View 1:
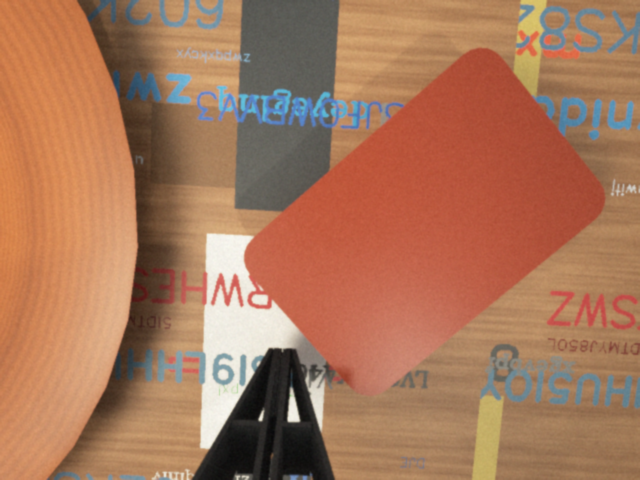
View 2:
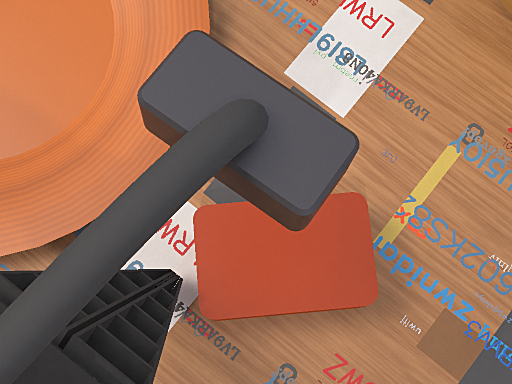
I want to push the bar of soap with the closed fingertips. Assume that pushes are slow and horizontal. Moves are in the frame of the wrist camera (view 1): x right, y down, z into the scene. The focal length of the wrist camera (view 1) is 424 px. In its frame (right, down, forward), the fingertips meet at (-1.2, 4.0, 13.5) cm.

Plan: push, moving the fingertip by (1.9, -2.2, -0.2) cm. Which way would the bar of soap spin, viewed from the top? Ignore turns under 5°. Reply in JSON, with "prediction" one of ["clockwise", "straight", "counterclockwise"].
{"prediction": "straight"}
